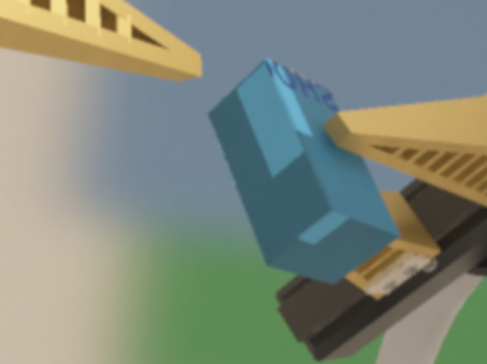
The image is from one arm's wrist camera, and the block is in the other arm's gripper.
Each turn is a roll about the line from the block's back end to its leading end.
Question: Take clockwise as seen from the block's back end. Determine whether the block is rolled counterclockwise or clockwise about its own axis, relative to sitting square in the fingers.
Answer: Counterclockwise
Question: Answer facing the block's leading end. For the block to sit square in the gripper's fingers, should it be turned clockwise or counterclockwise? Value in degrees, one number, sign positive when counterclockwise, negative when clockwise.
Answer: +4.5
